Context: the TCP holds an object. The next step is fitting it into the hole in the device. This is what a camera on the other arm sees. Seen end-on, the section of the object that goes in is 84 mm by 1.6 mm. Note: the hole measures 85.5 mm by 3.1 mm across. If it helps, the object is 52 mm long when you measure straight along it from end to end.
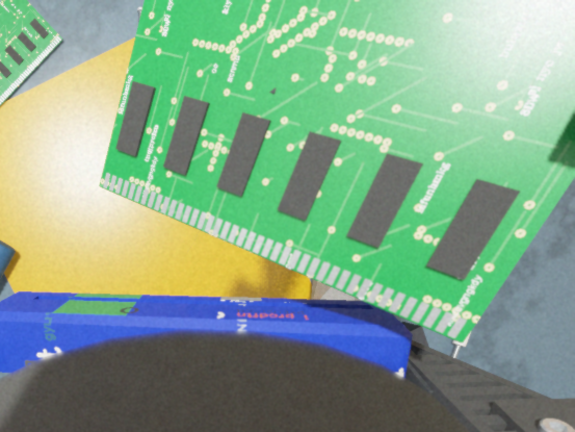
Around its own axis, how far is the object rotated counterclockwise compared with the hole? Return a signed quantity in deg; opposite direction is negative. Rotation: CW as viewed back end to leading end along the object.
-20.9

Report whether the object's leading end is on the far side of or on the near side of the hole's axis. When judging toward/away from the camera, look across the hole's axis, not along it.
near side

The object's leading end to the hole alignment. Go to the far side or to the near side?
far side
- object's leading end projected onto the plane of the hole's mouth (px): [244, 316]

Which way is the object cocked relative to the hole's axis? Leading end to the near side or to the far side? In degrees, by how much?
1.0 deg to the far side
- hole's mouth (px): [191, 301]

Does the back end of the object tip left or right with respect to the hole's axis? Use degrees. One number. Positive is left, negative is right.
-19.6

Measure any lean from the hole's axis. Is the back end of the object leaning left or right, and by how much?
Right, 19.6°
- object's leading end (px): [247, 250]
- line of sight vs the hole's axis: 72.1 deg

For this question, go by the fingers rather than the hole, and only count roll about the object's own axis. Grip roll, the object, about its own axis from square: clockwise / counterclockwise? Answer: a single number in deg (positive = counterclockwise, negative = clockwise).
11.6
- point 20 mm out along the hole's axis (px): [190, 221]
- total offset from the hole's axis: 16 mm
